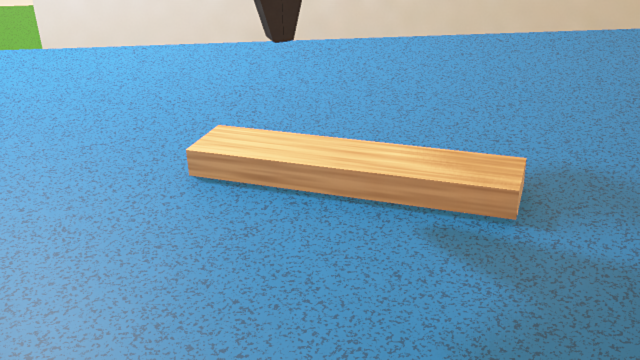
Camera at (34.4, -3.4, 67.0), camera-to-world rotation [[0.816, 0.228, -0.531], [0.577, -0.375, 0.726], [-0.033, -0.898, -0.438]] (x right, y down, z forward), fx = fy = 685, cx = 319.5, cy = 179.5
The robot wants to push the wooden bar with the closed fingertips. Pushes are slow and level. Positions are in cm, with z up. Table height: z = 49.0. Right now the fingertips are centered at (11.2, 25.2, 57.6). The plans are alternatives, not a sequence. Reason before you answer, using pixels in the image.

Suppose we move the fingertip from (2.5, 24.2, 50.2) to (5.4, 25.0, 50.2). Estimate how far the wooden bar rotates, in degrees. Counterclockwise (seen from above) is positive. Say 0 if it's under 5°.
Center of mass: (350, 167)
Path: (171, 140) to (213, 145)
The line of the push goes through the center of mass.
That leaves almost no lever to turn it.
Answer: 0

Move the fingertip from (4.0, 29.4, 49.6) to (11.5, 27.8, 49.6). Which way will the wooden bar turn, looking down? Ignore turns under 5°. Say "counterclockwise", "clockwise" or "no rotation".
Center of mass: (350, 167)
Path: (242, 127) to (318, 158)
Looking along the push, its line passes 0.1 cm right of the center of mass.
The fingertip meets that side 63° from head-on, so it slides along it, and the force ends up right of the center of mass.
That turns it counterclockwise.
Answer: counterclockwise
